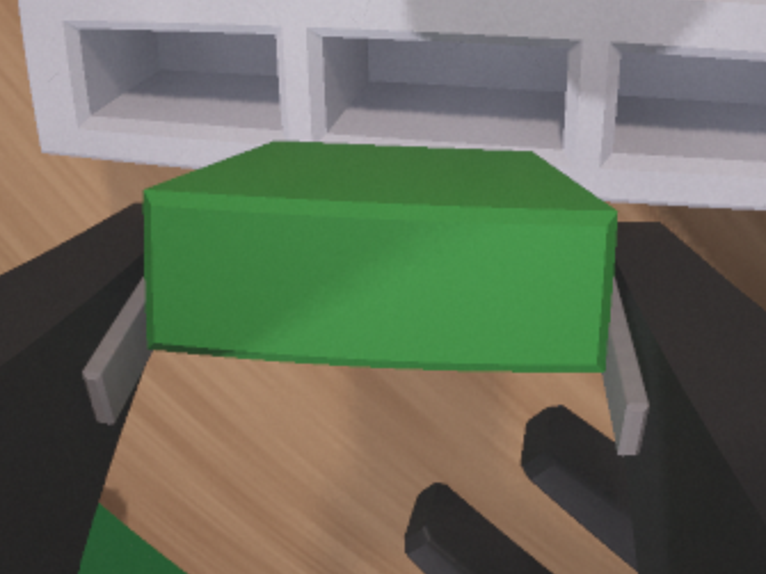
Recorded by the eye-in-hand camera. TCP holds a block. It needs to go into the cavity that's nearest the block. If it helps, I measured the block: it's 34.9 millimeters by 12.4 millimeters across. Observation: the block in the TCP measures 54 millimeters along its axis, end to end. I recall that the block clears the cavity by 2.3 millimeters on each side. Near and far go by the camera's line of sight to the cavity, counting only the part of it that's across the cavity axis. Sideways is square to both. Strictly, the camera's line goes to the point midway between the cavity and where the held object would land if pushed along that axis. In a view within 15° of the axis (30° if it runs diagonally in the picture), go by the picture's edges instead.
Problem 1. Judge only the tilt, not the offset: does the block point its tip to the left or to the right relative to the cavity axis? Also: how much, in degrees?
Left, 1 degree
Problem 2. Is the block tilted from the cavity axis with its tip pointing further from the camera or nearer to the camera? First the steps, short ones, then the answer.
If it were straight, the block would be seen about 29° from end-on
It's seen about 8° from end-on
Its back end leans 29 - 8 = 21° nearer to the camera, so its tip points further from the camera
So: Further
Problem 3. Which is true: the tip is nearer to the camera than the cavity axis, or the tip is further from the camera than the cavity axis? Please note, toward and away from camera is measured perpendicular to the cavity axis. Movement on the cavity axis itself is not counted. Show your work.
Tip at [401, 190], cavity at [440, 97]
Gap along the axis ≈ 21.5 mm
Pushed straight in, it lands at [430, 132]
Its miss has a component of 35.8 px further from the camera
Scale that way ≈ 5.79 px/mm
Offset = 35.8 / 5.79 = 6.2 mm
So: Further
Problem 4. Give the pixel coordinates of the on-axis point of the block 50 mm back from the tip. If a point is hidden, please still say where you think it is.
[376, 279]
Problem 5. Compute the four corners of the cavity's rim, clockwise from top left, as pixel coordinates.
[318, 39], [568, 52], [562, 154], [323, 138]
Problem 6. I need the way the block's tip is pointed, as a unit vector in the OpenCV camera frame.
[-0.05, -0.03, 1.00]
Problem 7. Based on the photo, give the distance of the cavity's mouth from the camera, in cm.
12.7 cm
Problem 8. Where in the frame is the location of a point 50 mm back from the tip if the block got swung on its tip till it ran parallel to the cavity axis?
[280, 444]
